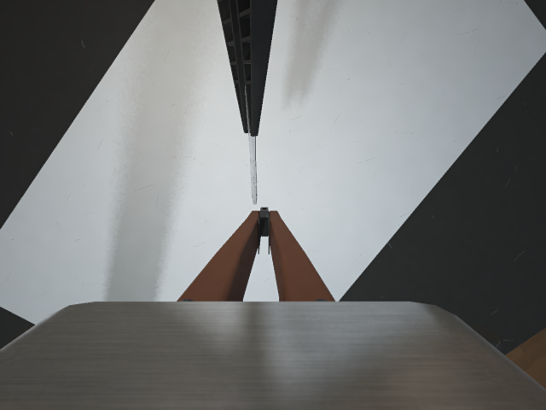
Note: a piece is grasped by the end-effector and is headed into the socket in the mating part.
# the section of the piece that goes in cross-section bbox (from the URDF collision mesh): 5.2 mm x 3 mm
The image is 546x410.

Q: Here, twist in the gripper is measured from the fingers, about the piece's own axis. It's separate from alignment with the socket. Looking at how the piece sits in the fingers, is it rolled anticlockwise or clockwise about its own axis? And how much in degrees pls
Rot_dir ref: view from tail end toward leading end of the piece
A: Hard to tell from this view: somewhere between 41° clockwise and 32° anticlockwise. I'd look again from closer, or from another side.
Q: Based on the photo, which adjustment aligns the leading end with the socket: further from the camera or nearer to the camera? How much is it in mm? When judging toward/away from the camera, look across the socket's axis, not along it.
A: Unclear from this view: probably between 8.0 mm nearer and 4.0 mm further. A closer look or another angle would help.
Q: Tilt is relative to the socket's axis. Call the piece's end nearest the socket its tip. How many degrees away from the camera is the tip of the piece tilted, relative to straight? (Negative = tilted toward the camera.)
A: 16°
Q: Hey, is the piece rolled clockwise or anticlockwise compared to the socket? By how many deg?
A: Hard to tell from this view: somewhere between 13° clockwise and 59° anticlockwise. A closer look or another angle would help.
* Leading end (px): (254, 203)
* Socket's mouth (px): (264, 208)
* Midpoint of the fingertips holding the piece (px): (250, 134)
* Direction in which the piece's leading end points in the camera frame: [-0.01, 0.83, 0.56]
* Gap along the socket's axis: 4.9 mm
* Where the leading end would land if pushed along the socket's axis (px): (254, 208)
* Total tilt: 16°
